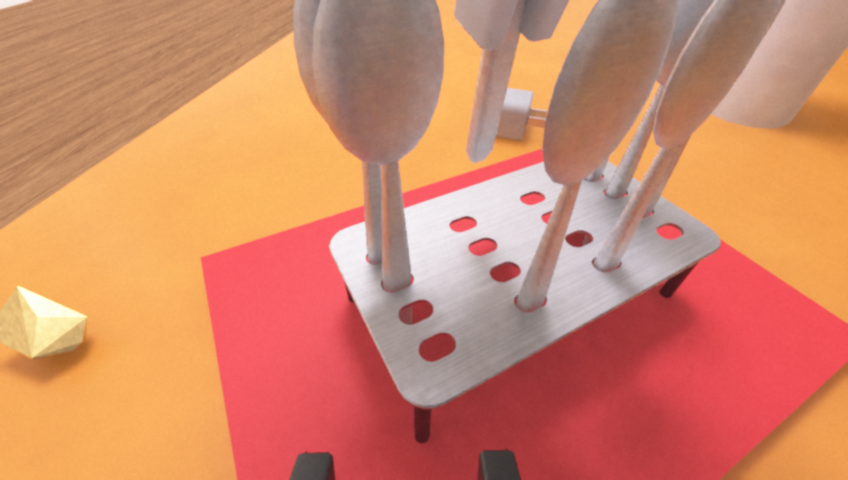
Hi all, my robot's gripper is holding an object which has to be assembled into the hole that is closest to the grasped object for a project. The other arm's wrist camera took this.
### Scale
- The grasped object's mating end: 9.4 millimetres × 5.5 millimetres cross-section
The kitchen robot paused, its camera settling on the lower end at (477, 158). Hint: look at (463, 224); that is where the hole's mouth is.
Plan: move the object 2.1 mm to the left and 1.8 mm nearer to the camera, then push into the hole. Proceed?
Not yet. Tilt the object's tail end 3 degrees to the left and 7 degrees further from the camera, pivoting on its lower end. Then make that move, and push it straight in.
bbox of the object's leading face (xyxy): [469, 154, 485, 162]
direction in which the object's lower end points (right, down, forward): [-0.05, 0.60, 0.80]
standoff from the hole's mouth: 28.2 mm
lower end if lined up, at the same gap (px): (470, 160)
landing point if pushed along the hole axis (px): (469, 221)
